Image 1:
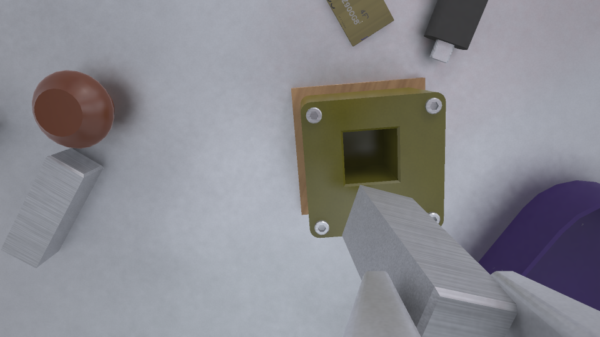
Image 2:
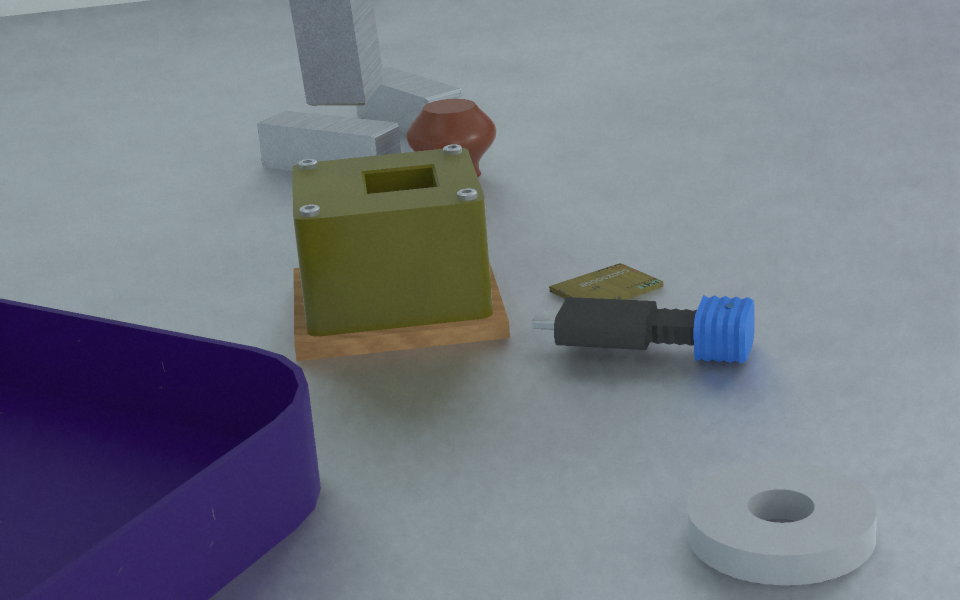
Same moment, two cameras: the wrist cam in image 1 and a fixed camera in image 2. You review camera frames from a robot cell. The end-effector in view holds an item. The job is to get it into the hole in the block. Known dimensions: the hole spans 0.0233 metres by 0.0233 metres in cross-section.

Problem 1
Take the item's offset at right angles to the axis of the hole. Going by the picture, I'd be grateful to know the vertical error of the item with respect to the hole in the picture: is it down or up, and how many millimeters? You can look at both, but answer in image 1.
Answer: Down, 15.2 mm
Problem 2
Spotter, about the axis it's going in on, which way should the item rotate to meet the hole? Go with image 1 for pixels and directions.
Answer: Counterclockwise
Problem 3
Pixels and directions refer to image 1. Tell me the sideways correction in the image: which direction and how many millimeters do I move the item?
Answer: Right, 2.9 mm
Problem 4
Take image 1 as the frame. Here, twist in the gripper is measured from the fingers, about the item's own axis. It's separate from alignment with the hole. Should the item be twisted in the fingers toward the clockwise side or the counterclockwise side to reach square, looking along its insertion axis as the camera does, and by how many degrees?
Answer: the counterclockwise side, 17 degrees
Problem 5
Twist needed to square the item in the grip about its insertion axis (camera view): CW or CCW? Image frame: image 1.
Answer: CCW
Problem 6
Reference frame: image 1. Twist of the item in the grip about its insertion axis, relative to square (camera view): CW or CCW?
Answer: CW
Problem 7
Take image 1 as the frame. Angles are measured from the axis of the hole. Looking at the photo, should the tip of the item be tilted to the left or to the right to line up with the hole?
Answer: To the right.
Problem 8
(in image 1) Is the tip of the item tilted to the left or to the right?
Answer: The tip is tilted to the left.
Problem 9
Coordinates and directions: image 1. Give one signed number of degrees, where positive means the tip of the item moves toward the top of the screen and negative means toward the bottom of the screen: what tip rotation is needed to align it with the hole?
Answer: -2
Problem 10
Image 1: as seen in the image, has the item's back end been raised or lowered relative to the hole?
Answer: it's been lowered.
